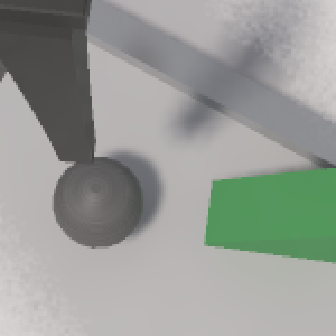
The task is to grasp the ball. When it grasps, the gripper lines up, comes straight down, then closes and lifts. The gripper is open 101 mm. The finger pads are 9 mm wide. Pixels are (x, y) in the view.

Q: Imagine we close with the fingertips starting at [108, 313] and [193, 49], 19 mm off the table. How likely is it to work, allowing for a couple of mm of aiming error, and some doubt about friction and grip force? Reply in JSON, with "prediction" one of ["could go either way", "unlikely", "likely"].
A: {"prediction": "unlikely"}
